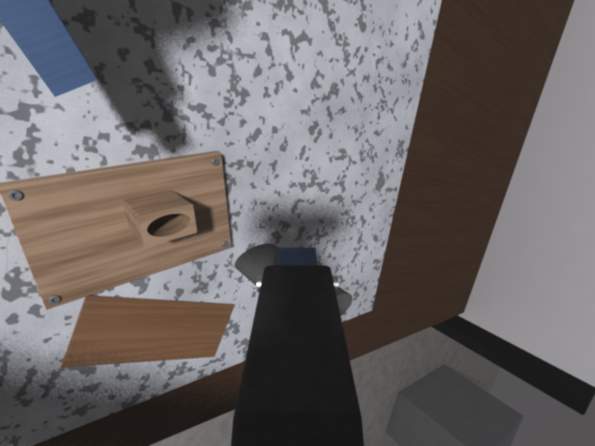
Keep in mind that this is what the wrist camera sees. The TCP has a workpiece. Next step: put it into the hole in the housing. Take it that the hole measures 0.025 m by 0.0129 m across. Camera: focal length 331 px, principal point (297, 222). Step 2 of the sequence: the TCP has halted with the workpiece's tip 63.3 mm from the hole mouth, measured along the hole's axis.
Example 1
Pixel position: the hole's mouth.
(169, 225)
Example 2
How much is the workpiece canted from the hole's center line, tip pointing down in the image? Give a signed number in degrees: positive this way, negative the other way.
-2
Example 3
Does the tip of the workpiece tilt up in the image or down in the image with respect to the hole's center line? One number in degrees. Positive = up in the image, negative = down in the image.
2
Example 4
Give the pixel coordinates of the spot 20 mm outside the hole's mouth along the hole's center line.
(182, 236)
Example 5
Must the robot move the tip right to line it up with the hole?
No
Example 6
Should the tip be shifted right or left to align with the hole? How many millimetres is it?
Left, 20 mm
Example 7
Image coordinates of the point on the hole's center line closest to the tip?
(218, 269)
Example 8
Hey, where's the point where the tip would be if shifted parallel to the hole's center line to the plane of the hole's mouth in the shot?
(202, 217)
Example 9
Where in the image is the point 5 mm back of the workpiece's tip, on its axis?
(262, 260)
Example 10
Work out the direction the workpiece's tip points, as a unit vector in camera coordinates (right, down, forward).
[-0.63, -0.34, 0.70]
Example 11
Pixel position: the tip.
(256, 256)
